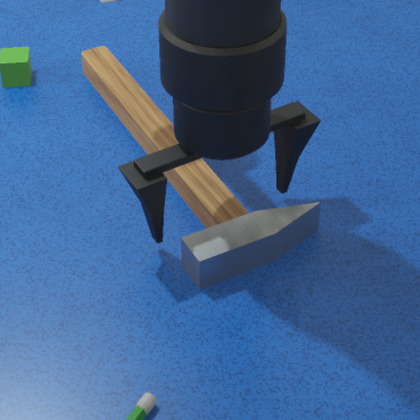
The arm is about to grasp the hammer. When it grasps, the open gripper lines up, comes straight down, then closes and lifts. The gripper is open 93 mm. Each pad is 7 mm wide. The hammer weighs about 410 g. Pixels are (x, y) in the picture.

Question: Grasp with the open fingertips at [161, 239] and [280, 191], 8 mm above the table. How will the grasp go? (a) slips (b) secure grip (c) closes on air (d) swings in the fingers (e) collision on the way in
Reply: b
